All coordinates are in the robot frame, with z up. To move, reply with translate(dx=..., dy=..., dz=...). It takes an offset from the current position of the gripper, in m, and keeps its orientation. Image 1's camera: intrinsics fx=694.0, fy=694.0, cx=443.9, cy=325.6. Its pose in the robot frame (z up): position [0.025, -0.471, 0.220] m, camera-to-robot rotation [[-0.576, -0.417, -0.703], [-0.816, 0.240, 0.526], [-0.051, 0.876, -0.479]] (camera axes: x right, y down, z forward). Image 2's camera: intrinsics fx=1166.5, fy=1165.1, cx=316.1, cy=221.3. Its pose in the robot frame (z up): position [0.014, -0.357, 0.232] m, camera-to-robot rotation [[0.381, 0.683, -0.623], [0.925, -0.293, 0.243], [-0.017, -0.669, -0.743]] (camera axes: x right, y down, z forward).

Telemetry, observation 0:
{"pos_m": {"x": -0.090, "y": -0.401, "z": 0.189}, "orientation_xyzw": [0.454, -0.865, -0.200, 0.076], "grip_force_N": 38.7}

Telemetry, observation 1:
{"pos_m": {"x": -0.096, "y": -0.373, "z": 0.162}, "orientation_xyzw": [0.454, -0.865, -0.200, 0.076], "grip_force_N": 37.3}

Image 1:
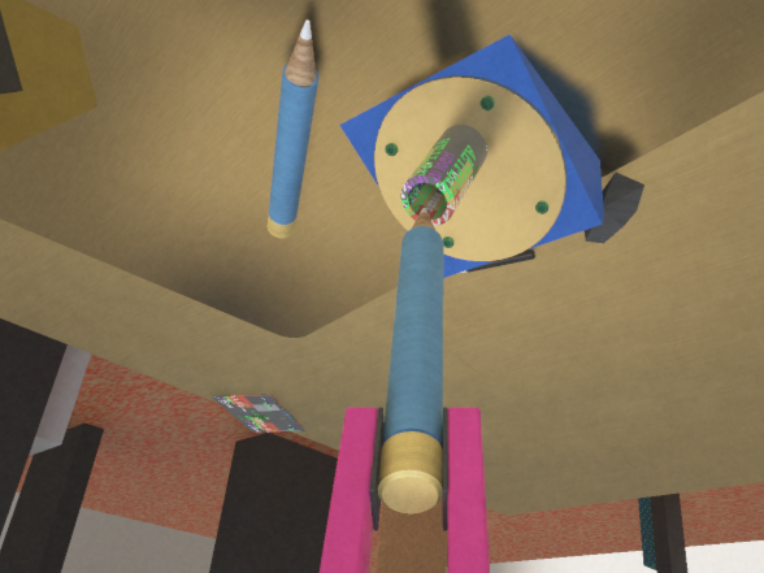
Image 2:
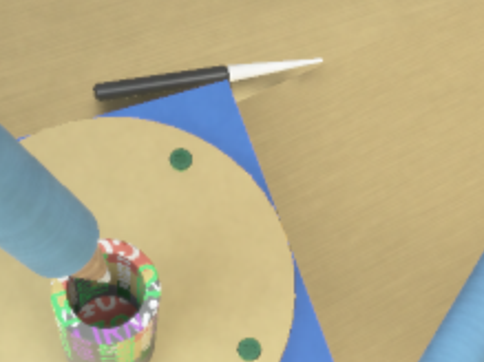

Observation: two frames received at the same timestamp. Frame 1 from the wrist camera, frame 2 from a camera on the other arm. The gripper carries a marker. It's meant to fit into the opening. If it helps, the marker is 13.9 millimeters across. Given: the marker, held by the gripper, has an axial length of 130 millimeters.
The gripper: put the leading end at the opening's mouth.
translate(dx=0.000, dy=-0.001, dz=-0.004)
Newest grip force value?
37.3 N
